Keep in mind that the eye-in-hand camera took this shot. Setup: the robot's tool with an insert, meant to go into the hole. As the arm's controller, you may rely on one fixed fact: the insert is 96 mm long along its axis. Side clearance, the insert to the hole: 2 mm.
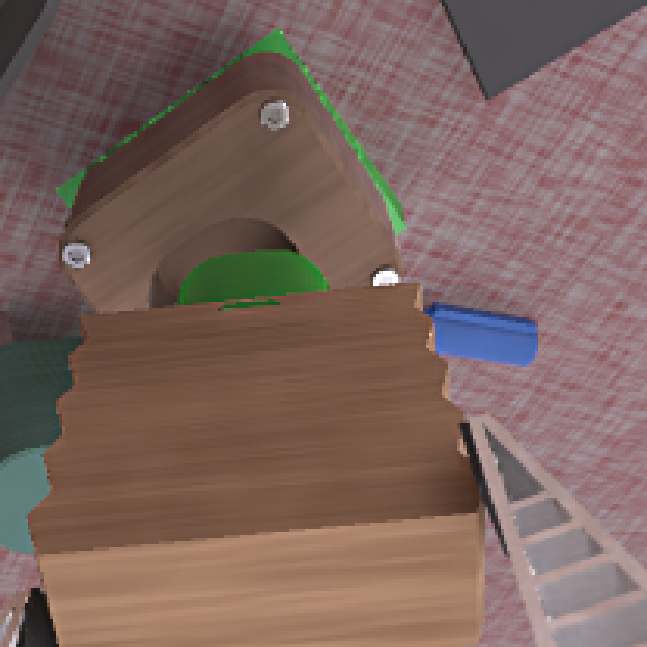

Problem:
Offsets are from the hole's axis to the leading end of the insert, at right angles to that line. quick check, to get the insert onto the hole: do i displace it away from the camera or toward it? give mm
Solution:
away from the camera, 5.1 mm

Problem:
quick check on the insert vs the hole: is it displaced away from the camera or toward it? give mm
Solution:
toward the camera, 5.1 mm

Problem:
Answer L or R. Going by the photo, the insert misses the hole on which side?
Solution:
R

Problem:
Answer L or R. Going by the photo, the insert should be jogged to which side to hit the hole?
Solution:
L

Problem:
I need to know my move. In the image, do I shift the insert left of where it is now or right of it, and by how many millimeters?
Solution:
Left of it, 5.4 mm

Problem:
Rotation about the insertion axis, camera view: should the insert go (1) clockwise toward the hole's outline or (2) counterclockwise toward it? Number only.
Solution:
2

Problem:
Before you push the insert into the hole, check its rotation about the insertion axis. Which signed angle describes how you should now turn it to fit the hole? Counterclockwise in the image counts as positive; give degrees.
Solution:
+28.8°

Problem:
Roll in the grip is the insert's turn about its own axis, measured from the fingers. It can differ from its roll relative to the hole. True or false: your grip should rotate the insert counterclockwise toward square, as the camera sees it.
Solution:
True
